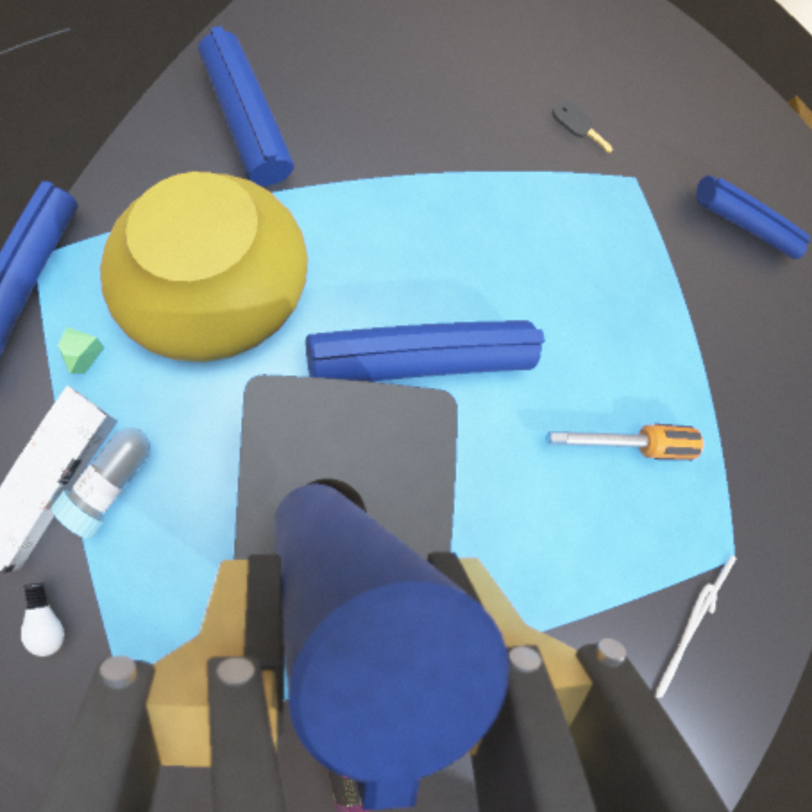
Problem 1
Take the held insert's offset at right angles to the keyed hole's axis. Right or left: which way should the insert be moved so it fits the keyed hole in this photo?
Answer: right

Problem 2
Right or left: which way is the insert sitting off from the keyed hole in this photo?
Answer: left

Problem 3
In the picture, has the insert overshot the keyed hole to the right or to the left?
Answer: It has overshot to the left.

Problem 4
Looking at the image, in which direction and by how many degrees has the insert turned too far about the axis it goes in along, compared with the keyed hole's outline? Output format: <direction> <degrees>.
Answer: counterclockwise 3.8

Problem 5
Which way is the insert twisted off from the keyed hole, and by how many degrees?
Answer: Counterclockwise, 3.8°

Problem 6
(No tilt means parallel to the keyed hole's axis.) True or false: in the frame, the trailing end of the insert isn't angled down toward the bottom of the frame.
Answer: False

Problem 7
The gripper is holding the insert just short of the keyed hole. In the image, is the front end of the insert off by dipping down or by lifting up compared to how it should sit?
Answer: up

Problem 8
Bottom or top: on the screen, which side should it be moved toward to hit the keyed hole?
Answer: top
